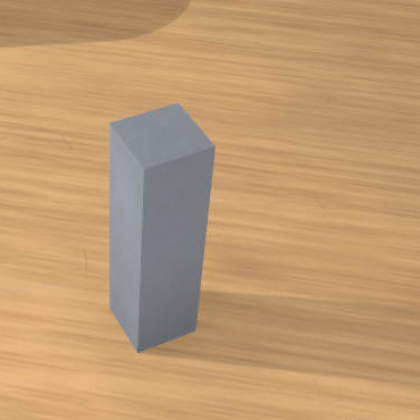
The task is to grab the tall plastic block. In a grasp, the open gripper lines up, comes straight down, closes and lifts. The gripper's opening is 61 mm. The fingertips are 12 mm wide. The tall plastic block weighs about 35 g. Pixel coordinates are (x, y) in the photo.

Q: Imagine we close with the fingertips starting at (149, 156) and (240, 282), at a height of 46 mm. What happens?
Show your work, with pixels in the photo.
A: Way in: clear.
The fingers overlap it by 35 mm from their tips.
Width at the pads: 21 mm
Once gripped, the pads press on it head-on.
Weight: about 35 g
Center of mass: (156, 236), 10 mm horizontally from the middle of where it's gripped
The pads can hold that.
Answer: It's held firmly, and lifts cleanly.
